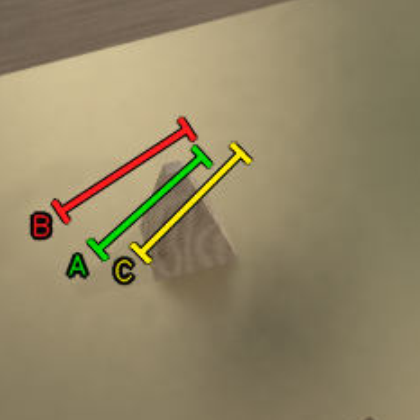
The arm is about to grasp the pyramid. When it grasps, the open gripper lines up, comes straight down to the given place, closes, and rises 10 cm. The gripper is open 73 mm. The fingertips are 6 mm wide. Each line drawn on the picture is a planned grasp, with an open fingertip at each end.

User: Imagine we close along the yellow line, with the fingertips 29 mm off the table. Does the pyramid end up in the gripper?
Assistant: No
